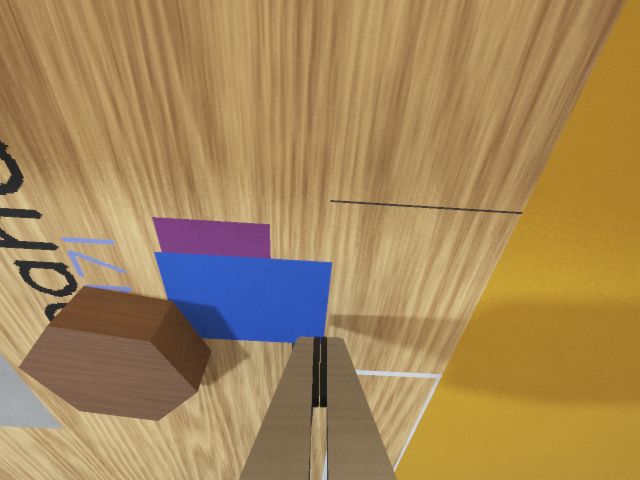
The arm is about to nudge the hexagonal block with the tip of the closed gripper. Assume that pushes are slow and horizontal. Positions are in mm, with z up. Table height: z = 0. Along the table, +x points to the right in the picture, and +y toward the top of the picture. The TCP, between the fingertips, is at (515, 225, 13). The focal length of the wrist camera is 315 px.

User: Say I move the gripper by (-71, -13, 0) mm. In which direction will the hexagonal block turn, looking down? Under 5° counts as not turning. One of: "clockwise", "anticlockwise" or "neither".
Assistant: neither
